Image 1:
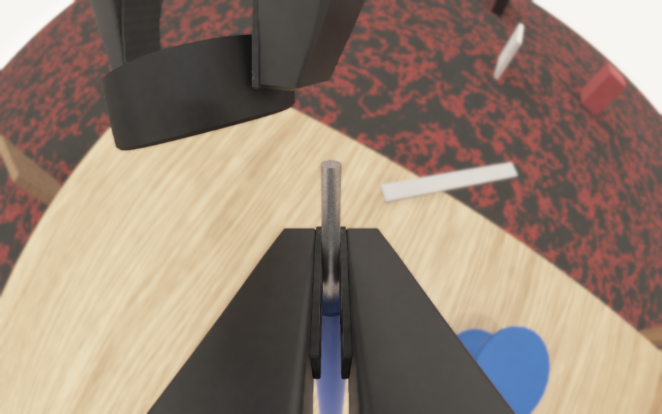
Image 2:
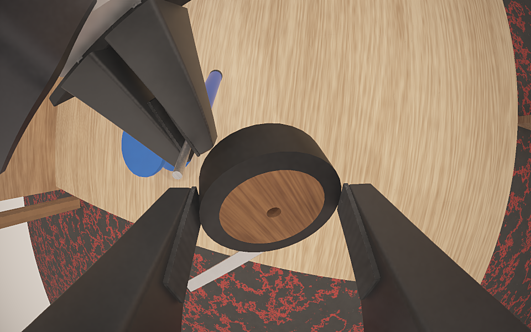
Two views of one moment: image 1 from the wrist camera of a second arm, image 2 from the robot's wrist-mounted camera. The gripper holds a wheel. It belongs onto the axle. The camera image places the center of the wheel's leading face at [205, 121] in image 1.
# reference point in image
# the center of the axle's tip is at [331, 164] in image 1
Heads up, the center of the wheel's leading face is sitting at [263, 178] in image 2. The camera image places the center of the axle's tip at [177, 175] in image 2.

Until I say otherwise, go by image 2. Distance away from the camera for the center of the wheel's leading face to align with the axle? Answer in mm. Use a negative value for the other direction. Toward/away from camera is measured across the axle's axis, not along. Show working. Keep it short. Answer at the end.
Image 2: leading end at [263, 178], axle at [177, 175]
Image 1: leading end at [205, 121], axle at [331, 164]
Let g be the gap along the axis, d the offset away from image 2's camera, and s the offset to the right in image 2
s ≈ 30.0 mm
In image 2 it looks -7.9 mm out along the axis: 0.67 g + 0.72 d - 0.19 s = -7.9
In image 1 it looks 10.2 mm out along the axis: 0.92 g + 0.29 d + 0.24 s = 10.2
Solving: g = 6.0 mm, d = -8.6 mm
Answer: +8.6
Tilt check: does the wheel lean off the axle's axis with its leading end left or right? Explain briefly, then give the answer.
Leading end at [263, 178]
10 mm back along its center line: [270, 200]
If it were straight, that would be at [265, 200]
The difference has a component of 4.5 px right
At about 3.25 px/mm, that's 4.5 / 3.25 = 1.4 mm
Its tail end leans asin(1.4 / 10) = 8° that way, so its leading end points left
Answer: Left
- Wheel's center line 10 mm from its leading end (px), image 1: [197, 79]
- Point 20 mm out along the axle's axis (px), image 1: [331, 50]
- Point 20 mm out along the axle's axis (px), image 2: [164, 216]
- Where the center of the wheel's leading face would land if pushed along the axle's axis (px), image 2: [262, 168]
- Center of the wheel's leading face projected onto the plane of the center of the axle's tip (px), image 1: [208, 145]
